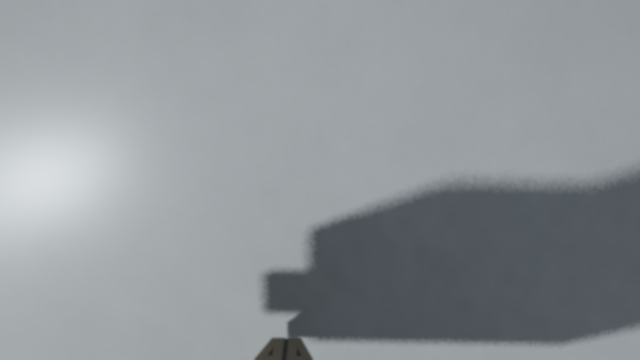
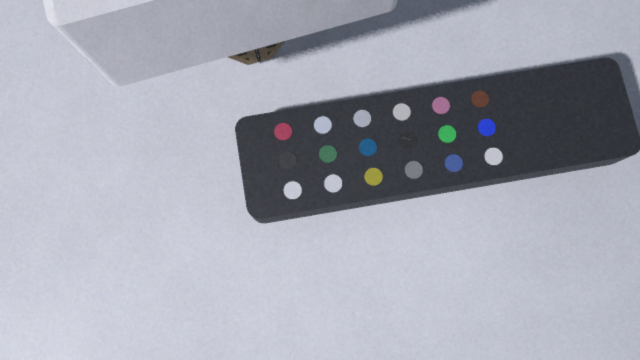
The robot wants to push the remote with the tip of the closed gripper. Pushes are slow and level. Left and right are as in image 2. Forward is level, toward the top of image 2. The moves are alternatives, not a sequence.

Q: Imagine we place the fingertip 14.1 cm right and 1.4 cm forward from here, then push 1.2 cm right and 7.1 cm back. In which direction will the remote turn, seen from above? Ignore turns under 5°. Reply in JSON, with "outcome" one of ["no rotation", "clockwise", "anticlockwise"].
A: {"outcome": "clockwise"}

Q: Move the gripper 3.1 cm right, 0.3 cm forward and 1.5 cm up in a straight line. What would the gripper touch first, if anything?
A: Nothing

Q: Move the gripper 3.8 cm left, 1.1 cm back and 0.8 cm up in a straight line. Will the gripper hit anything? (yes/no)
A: no

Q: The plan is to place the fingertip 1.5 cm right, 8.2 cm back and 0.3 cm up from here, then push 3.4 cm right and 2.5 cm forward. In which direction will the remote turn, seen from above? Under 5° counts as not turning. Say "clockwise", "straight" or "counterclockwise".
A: clockwise

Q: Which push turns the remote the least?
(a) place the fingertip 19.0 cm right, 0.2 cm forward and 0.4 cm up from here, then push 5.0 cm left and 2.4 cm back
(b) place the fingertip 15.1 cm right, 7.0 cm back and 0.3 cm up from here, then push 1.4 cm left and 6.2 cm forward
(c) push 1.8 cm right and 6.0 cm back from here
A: (a)

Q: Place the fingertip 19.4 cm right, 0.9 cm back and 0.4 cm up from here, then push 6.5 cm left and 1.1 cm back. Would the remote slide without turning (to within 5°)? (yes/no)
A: yes

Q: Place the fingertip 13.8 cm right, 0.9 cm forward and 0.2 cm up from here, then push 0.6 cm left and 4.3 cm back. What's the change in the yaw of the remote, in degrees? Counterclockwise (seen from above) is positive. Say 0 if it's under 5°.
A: -17

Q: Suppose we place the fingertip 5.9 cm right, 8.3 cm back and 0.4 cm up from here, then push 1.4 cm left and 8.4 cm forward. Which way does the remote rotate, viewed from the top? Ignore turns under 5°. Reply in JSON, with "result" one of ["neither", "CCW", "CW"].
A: {"result": "CW"}

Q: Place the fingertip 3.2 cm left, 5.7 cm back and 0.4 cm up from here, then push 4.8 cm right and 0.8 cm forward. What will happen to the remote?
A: It slides along with almost no turn.

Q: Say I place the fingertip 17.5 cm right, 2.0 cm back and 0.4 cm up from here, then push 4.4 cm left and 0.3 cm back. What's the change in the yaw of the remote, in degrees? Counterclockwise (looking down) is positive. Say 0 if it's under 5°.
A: 0
